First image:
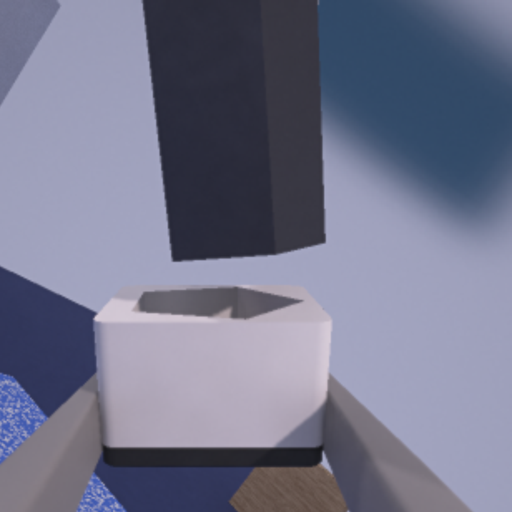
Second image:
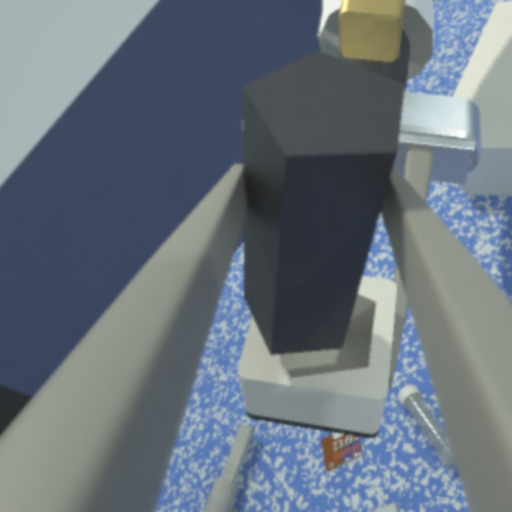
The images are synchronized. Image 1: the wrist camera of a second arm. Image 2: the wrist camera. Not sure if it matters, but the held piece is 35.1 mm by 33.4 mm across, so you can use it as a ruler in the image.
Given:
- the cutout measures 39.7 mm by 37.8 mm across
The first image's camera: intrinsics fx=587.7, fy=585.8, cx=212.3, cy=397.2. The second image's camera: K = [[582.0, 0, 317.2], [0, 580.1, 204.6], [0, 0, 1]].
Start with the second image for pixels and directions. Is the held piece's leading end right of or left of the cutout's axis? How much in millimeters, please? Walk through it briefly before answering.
Leading end at (300, 308), cutout at (321, 325)
Gap along the axis ≈ 10.9 mm
Pushed straight in, it lands at (301, 326)
Its miss has a component of 20.6 px left
Scale that way ≈ 3.05 px/mm
Offset = 20.6 / 3.05 = 6.8 mm
Answer: 6.8 mm left
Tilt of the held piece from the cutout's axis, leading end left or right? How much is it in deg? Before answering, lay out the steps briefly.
Leading end at (300, 308)
50 mm back along its center line: (315, 205)
If it were straight, that would be at (297, 199)
The difference has a component of 17.7 px right
At about 3.99 px/mm, that's 17.7 / 3.99 = 4.4 mm
Its back end leans asin(4.4 / 50) = 5° that way, so its leading end points left
Answer: 5° left
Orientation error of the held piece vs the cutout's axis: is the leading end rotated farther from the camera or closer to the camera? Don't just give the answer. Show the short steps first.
Leading end at (300, 308)
50 mm back along its center line: (315, 205)
If it were straight, that would be at (297, 199)
The difference has a component of 6.2 px closer to the camera
At about 2.9 px/mm, that's 6.2 / 2.9 = 2.1 mm
Its back end leans asin(2.1 / 50) = 2° that way, so its leading end points farther from the camera
Answer: Farther
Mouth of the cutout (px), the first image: (212, 300)
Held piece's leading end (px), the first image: (242, 251)
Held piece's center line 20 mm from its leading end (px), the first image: (234, 154)
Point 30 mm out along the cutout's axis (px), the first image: (212, 158)
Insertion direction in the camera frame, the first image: [0.00, 0.94, 0.34]
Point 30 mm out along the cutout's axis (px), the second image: (322, 271)
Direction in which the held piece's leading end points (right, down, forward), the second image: [-0.10, 0.65, 0.76]
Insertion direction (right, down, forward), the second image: [-0.01, 0.68, 0.73]
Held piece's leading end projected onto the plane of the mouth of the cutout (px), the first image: (241, 299)
